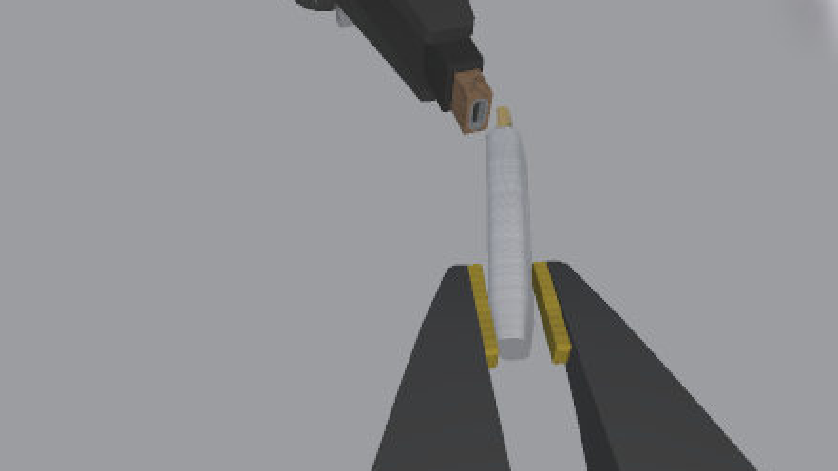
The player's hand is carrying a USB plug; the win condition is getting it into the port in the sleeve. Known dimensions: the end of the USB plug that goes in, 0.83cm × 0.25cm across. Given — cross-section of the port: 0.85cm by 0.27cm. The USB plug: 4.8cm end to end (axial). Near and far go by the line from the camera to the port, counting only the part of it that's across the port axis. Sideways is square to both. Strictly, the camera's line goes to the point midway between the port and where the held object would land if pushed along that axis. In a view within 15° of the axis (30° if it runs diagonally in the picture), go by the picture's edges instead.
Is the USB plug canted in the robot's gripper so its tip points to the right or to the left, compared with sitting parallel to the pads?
right
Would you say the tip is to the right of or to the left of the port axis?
right
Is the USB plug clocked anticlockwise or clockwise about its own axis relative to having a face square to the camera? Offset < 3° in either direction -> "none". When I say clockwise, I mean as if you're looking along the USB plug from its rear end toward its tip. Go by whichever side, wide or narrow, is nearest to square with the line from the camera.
anticlockwise
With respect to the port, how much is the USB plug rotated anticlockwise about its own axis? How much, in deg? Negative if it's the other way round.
18
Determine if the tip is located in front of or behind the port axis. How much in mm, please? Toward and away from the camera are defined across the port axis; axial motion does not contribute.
in front, 9.0 mm
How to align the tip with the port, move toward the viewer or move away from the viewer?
away
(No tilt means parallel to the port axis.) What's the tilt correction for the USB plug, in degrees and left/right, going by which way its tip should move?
20° left
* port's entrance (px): [478, 114]
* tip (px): [505, 119]
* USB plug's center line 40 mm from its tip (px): [511, 302]
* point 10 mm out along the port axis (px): [496, 147]
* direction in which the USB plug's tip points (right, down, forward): [0.06, -0.86, 0.50]
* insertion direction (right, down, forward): [-0.31, -0.81, 0.50]
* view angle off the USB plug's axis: 48°
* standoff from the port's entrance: 11.4 mm
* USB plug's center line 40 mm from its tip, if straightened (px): [597, 289]
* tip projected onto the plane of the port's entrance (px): [483, 81]
